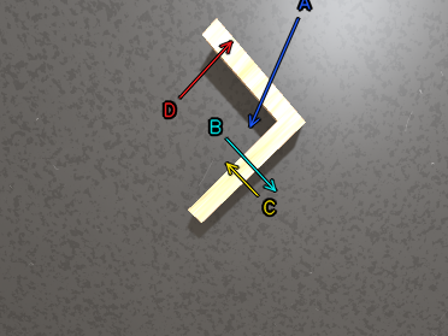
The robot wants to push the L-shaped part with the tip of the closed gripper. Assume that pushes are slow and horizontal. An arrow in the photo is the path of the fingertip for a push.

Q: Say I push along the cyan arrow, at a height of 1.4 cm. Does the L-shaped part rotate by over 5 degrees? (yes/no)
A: yes
